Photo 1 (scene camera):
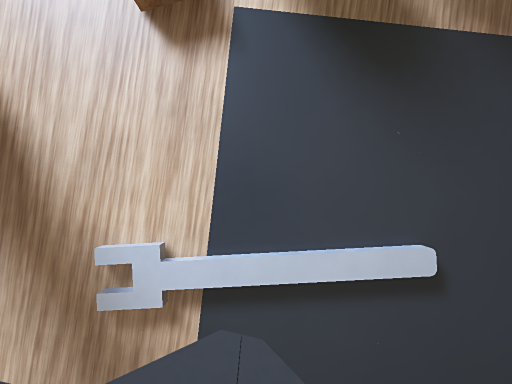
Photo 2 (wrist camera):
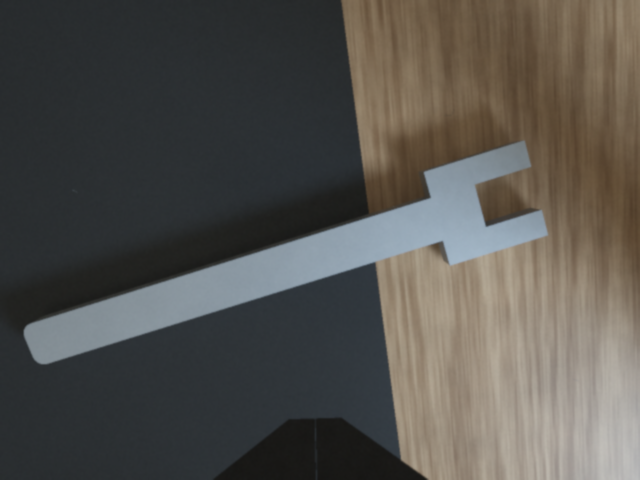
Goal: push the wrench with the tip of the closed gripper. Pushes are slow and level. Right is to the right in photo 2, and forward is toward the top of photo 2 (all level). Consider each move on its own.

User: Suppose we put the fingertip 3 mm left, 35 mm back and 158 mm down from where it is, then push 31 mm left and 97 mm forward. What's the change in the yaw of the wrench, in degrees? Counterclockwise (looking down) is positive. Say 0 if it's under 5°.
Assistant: -25

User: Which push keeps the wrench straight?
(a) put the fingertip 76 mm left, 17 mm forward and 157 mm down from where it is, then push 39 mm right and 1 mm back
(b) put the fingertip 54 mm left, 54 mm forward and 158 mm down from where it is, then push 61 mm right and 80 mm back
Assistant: (a)

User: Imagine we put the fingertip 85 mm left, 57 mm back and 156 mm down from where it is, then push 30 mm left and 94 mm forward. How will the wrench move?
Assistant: It slides, and turns clockwise by about 25° (seen from above).

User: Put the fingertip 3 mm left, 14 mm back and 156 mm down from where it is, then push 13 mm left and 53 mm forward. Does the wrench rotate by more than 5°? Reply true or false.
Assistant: true

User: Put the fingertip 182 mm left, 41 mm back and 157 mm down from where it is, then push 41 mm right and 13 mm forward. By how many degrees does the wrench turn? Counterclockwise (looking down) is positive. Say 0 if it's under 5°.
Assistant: 0

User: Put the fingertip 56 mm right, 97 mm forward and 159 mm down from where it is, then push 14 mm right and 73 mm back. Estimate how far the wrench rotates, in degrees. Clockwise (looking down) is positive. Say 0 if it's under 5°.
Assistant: 16

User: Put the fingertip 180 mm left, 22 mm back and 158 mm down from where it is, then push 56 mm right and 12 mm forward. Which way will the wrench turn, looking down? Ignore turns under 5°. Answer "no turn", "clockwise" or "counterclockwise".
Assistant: no turn
